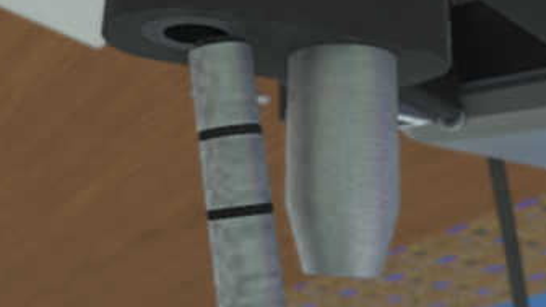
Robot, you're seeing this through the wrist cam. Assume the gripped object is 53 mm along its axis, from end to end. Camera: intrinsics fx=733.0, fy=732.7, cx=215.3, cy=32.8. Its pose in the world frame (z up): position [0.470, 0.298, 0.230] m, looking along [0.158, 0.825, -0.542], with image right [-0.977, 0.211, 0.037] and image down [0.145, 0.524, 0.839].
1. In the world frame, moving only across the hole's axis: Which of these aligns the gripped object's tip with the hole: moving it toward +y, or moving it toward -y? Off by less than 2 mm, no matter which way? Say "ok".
ok
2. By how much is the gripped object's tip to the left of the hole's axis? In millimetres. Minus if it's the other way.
-2
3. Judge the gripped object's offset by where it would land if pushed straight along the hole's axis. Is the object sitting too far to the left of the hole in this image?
No
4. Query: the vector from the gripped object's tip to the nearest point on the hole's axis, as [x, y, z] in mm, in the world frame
[2.3, -0.6, -0.2]
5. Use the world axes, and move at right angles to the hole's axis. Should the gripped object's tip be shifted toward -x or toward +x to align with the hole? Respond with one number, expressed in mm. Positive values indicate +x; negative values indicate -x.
2
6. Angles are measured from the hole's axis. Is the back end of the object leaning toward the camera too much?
No
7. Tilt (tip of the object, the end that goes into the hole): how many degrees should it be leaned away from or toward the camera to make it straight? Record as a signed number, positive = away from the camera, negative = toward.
4°
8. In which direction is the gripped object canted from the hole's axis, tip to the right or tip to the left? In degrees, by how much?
10° left
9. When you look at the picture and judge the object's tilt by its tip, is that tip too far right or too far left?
The tip is too far left.
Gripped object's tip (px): (218, 41)
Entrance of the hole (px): (196, 34)
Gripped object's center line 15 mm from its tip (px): (237, 190)
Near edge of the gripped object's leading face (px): (219, 35)
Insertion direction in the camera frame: [0.05, -0.95, 0.31]
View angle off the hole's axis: 72°
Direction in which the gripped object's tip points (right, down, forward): [-0.12, -0.96, 0.24]
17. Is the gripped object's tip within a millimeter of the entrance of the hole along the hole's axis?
Yes
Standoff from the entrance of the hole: 1 mm
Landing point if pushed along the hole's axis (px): (218, 35)
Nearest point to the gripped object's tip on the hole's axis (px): (195, 39)
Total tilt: 11°
